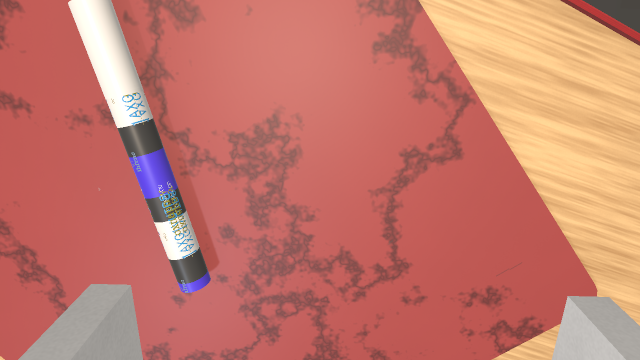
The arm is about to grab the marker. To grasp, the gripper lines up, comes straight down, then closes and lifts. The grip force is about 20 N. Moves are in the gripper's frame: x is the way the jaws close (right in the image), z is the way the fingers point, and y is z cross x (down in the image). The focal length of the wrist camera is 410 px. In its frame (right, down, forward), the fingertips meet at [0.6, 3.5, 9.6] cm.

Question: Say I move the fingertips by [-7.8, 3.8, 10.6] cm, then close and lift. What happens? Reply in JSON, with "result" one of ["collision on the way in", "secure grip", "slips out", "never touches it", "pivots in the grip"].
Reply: {"result": "secure grip"}
